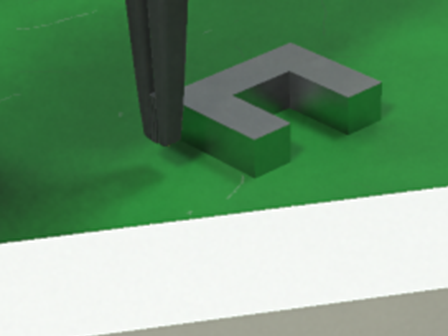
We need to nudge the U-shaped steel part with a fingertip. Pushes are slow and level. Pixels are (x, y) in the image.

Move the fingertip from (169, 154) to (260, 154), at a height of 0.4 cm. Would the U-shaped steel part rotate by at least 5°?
Yes.
